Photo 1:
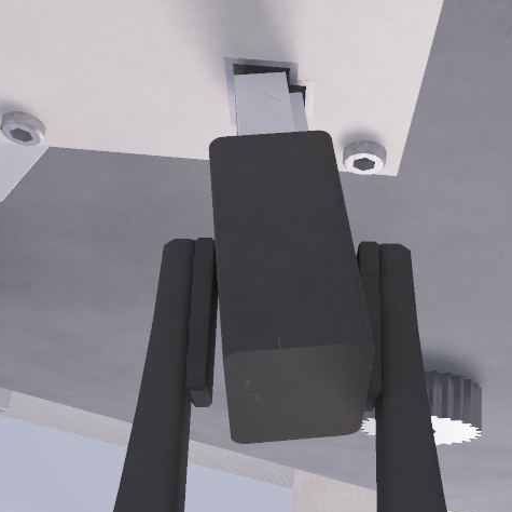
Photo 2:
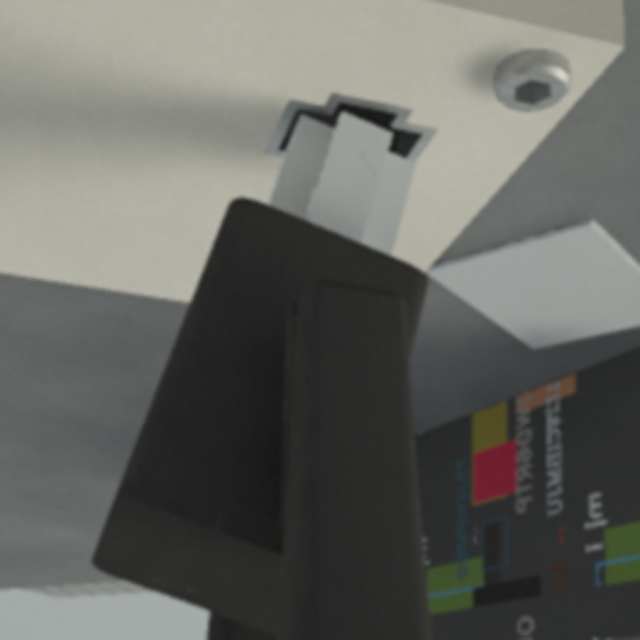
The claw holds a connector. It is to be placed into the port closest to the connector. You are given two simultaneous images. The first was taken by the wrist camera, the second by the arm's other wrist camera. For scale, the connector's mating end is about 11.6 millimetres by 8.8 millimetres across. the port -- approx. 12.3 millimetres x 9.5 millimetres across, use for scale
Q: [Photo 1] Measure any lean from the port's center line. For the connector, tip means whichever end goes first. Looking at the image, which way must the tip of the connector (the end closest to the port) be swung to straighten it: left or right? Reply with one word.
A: right
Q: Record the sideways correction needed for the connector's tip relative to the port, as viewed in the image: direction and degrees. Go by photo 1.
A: Right, 10°
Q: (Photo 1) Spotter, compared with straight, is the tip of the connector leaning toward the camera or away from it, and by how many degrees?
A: Away from the camera, 16°
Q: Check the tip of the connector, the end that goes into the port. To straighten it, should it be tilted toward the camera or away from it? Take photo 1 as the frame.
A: Toward the camera
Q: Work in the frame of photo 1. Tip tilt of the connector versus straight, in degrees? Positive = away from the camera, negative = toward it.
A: +16°
